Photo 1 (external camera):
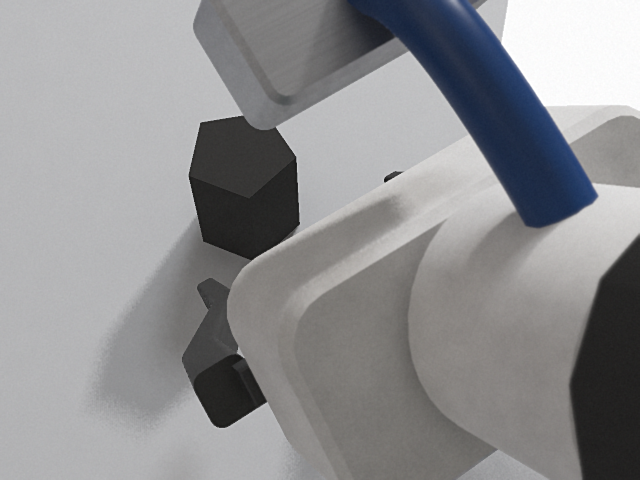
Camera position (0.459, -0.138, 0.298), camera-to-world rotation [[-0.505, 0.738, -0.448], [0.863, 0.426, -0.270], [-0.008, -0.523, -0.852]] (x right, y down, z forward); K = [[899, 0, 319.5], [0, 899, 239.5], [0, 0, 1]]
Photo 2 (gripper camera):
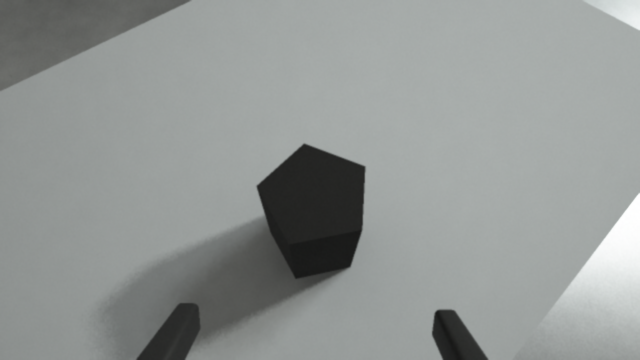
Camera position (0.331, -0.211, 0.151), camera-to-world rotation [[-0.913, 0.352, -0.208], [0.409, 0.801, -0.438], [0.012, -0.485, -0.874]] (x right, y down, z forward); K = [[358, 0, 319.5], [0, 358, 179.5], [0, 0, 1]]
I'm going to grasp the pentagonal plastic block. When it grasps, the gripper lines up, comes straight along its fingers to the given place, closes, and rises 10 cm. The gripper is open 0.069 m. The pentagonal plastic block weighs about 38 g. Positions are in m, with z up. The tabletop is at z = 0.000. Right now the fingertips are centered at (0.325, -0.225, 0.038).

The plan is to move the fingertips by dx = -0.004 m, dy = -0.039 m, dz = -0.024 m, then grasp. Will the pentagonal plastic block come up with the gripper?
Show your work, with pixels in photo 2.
Open fingertips: (200, 228) and (370, 232)
Their height above the table: 0.014 m
Way in: clear.
The fingers overlap it by 0.027 m from their tips.
Width at the pads: 0.035 m
Once gripped, the pads press on it about 20° from head-on.
Weight: about 38 g
Center of mass: (315, 217)
The pads can hold that.
Answer: Yes
